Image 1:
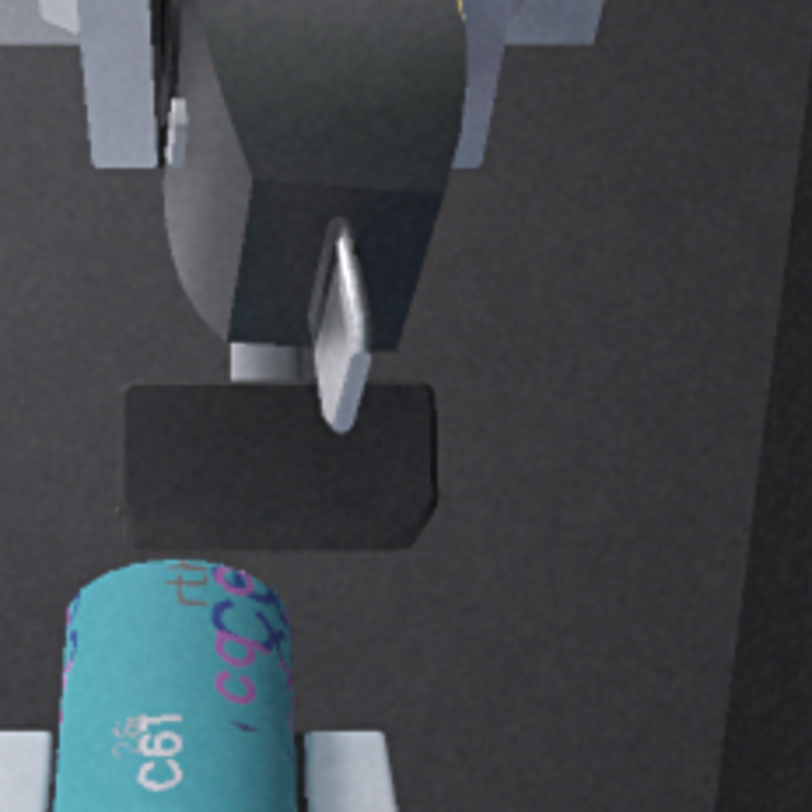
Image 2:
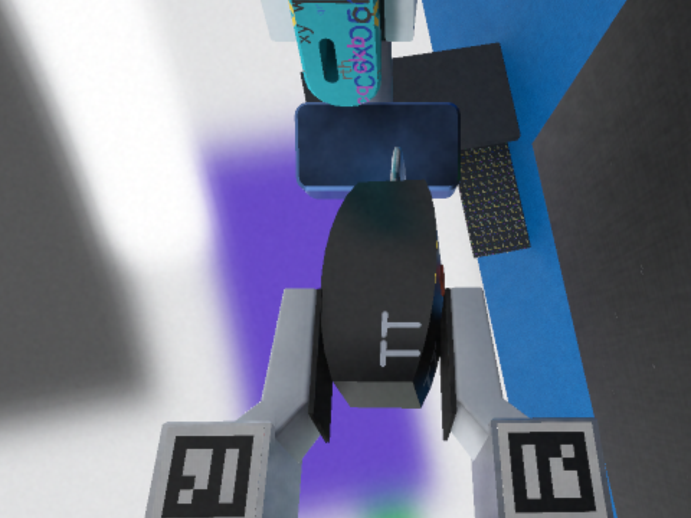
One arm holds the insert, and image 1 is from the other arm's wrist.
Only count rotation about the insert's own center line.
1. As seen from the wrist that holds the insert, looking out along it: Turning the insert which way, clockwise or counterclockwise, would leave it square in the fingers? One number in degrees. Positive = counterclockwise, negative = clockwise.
-7
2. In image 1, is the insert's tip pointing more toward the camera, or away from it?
toward
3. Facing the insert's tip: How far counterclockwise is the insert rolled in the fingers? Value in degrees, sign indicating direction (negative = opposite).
-7
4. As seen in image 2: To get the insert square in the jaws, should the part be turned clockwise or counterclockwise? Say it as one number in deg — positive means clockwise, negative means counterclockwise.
7
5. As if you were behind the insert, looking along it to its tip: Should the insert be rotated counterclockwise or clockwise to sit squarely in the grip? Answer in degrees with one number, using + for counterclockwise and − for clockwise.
-7
